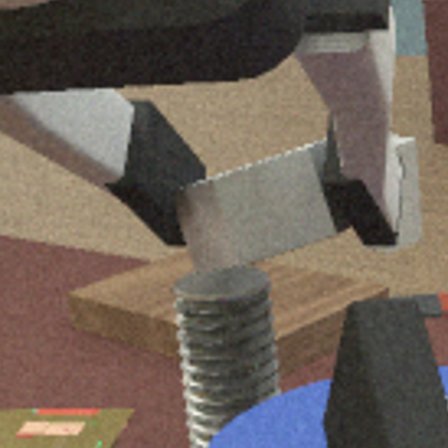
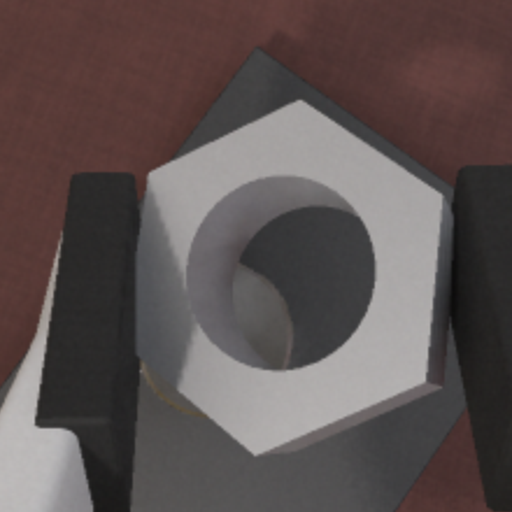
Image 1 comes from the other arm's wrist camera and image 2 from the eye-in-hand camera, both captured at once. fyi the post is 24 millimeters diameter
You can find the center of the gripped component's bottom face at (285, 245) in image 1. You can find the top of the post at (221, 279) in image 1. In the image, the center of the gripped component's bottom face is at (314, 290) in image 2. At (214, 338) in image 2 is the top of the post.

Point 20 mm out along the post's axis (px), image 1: (212, 197)
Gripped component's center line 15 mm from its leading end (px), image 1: (265, 184)
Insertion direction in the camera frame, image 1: [0.14, 0.95, 0.29]
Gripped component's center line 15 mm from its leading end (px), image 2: (289, 276)
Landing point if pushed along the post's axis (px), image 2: (311, 290)
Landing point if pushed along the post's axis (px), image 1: (288, 271)
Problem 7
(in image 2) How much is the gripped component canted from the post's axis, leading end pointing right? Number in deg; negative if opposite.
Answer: 16
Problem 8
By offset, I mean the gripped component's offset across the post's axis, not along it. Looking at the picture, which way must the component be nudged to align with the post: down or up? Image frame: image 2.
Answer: Down
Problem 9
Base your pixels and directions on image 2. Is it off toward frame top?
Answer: Yes
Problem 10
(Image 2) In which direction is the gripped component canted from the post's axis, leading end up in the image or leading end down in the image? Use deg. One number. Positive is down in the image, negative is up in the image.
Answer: 7
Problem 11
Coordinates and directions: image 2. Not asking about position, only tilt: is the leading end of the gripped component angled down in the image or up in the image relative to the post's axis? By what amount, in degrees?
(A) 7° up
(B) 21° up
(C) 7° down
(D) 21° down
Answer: C
